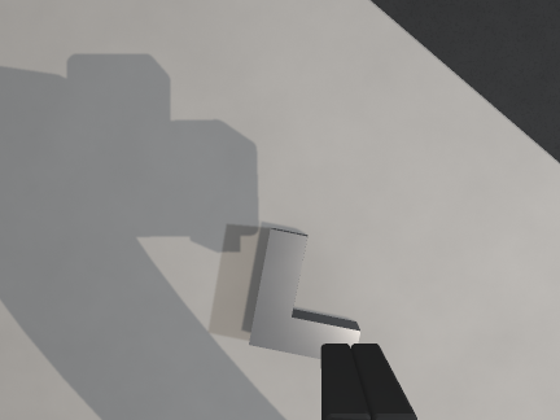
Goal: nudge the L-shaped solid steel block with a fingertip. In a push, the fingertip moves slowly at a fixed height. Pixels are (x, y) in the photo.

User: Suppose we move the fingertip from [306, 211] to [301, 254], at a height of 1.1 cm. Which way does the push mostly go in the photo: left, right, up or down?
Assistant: down

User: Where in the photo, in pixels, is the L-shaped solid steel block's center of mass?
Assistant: [295, 306]

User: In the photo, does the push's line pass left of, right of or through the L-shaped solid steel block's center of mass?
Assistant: Through it

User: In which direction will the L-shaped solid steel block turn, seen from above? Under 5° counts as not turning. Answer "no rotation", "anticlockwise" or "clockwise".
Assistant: no rotation
